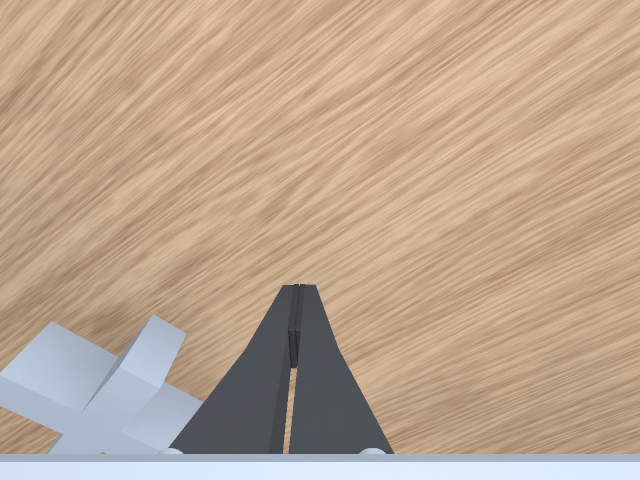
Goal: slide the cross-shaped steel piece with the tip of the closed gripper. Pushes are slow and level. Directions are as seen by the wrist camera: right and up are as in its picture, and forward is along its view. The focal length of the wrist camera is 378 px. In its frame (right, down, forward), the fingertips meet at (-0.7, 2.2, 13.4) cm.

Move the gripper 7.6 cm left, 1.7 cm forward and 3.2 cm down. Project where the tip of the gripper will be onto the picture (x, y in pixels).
(113, 373)

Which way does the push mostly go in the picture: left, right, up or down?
left

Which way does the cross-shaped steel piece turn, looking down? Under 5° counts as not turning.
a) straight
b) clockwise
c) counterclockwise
c
